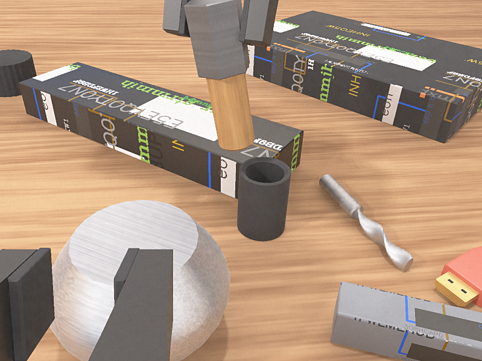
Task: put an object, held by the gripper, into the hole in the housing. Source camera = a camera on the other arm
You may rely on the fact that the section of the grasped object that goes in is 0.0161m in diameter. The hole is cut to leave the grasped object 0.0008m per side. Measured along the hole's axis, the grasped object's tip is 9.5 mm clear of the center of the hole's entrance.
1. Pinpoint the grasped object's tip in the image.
[237, 143]
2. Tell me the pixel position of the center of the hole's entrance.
[265, 169]
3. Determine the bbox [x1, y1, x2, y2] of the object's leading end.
[222, 137, 251, 151]
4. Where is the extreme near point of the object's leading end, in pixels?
[236, 151]
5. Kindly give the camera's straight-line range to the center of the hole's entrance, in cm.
19.9 cm
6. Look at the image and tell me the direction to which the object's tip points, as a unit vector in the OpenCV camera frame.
[0.15, 0.84, 0.52]
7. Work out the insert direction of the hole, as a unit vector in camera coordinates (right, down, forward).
[-0.03, 0.82, 0.56]
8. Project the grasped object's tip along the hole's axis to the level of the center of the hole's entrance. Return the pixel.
[236, 162]
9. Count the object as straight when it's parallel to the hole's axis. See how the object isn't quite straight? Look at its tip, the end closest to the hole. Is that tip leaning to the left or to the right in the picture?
Right
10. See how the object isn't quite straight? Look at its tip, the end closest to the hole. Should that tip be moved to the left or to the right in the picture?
Left
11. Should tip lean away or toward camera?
away
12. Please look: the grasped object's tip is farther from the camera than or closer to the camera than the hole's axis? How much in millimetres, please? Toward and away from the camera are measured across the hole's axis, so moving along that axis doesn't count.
5 mm farther
